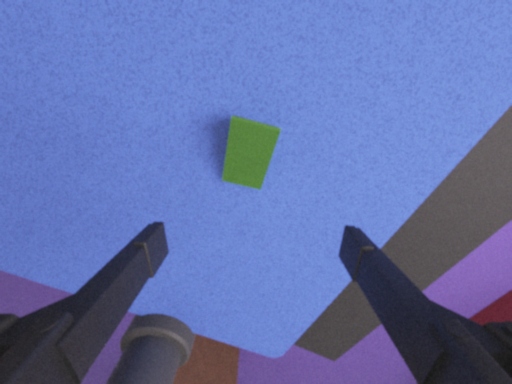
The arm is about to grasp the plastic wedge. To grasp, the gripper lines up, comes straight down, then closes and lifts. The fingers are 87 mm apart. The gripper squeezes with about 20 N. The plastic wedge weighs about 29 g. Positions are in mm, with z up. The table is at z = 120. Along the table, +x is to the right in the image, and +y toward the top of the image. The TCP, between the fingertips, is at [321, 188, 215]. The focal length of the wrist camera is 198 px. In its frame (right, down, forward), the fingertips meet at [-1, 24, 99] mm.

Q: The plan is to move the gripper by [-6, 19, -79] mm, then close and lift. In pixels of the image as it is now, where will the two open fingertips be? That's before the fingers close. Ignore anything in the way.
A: [196, 162] and [300, 164]

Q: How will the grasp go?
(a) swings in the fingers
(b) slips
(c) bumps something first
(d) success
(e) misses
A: b

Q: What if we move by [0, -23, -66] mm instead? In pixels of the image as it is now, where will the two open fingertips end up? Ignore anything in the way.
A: [203, 215] and [306, 217]

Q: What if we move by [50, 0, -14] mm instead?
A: [266, 223] and [420, 226]

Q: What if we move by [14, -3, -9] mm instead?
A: [200, 233] and [359, 236]

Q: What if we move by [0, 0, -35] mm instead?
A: [189, 206] and [320, 209]
